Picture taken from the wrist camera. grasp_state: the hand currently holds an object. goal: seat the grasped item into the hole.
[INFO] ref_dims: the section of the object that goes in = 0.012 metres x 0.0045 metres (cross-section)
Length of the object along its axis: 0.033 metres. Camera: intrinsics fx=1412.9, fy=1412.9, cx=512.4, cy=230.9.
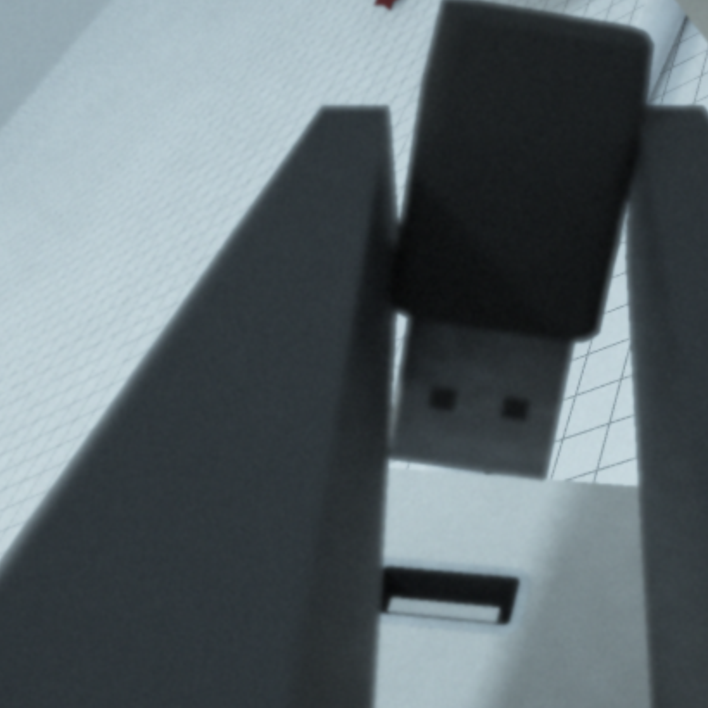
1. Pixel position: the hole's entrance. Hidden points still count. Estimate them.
[444, 595]

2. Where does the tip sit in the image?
[466, 456]

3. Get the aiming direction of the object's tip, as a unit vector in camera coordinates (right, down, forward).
[-0.17, 0.92, 0.34]

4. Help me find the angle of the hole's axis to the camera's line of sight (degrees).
38 degrees

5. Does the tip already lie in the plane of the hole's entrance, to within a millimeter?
No

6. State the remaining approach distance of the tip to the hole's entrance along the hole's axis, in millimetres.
20 mm

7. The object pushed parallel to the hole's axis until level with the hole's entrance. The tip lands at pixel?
[501, 620]

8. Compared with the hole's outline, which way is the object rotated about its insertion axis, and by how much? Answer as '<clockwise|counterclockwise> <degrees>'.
counterclockwise 13

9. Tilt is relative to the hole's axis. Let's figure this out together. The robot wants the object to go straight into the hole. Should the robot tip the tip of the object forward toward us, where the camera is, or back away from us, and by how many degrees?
Back away from us, 15 degrees.

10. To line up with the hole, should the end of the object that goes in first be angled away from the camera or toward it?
away

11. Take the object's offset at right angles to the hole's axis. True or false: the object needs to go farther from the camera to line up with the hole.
True

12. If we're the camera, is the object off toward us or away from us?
toward us

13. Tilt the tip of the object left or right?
Right

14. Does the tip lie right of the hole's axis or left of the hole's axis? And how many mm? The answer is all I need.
Right, 4 mm

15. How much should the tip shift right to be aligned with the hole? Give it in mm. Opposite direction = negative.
-4
